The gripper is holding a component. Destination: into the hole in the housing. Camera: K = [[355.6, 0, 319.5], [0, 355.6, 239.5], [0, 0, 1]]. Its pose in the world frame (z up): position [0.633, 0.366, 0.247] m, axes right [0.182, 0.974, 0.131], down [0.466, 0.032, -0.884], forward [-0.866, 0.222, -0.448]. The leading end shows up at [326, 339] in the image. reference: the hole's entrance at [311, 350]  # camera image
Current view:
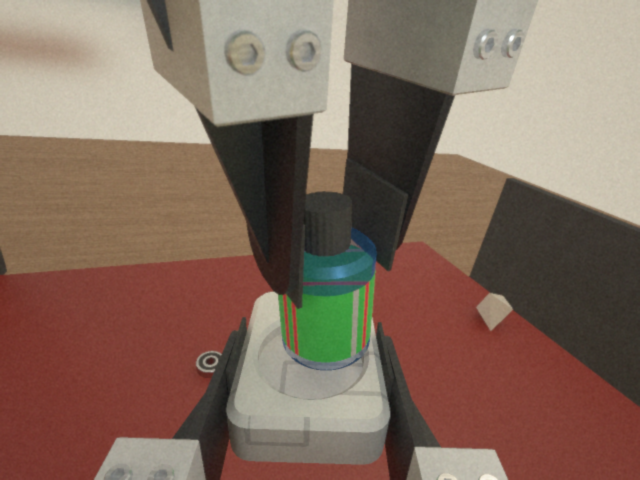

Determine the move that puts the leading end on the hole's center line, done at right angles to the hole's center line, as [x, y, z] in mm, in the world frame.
[0.2, -4.6, -0.4]

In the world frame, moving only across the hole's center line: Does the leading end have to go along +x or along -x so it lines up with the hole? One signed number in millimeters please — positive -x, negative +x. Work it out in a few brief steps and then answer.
Move right ≈ -4.5 mm, along [0.22, 0.97, 0.09]
Move farther from the camera ≈ -1.2 mm, along [-0.98, 0.22, 0.01]
x: -4.5 × 0.22 + -1.2 × -0.98 = 0.2 mm
Answer: -0.2

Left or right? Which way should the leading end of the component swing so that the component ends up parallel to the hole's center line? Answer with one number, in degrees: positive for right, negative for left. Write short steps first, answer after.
Leading end at [326, 339]
30 mm back along its center line: [325, 259]
If it were straight, that would be at [331, 257]
The difference has a component of 6.0 px left
At about 3.64 px/mm, that's 6.0 / 3.64 = 1.6 mm
Its tail end leans asin(1.6 / 30) = 3° that way, so its leading end points right
Answer: -3

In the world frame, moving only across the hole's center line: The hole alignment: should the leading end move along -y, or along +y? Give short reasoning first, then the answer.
Move right ≈ -4.5 mm, along [0.22, 0.97, 0.09]
Move farther from the camera ≈ -1.2 mm, along [-0.98, 0.22, 0.01]
y: -4.5 × 0.97 + -1.2 × 0.22 = -4.6 mm
Answer: -y

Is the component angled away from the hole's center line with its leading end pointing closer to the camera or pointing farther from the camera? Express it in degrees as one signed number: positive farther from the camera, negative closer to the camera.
2

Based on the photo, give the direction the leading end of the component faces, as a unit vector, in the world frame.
[-0.02, 0.15, -0.99]

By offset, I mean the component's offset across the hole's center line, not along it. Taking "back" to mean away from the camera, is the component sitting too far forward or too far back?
too far back

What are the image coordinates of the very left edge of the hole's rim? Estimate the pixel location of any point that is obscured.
[258, 347]

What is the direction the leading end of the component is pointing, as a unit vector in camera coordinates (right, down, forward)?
[0.02, 0.87, 0.49]

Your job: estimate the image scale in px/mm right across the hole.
3.2

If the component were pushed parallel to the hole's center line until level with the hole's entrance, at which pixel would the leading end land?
[325, 348]
